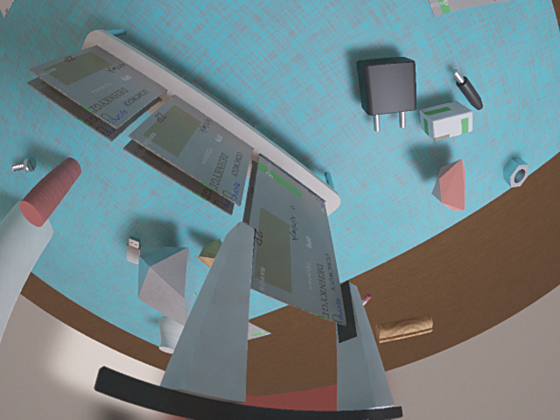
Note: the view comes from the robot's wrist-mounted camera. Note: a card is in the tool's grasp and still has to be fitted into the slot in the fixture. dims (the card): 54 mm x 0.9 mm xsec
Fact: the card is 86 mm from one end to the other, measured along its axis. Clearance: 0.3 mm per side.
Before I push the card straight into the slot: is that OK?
Yes. It's lined up and straight, so guide it straight in.
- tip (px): (294, 180)
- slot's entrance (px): (294, 179)
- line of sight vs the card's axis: 34.0 degrees
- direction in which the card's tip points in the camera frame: [0.00, -0.65, 0.76]
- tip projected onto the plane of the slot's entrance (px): (293, 179)
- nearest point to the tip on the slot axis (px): (294, 181)
